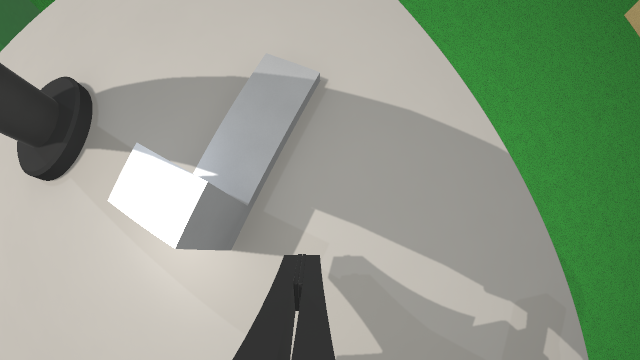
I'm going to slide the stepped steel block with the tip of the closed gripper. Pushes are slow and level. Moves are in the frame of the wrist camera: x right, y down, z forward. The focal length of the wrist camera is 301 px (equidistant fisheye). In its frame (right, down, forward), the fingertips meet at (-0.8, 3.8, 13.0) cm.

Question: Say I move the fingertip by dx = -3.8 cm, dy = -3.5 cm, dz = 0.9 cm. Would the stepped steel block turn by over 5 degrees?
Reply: No

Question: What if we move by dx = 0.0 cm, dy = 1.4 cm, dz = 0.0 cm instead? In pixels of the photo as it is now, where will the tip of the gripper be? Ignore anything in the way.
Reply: (303, 295)

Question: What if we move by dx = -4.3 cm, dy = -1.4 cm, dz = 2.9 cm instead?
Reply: (228, 225)

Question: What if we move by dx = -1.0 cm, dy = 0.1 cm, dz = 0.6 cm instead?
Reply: (282, 264)

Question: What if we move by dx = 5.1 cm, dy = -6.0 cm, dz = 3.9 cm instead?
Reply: (396, 142)
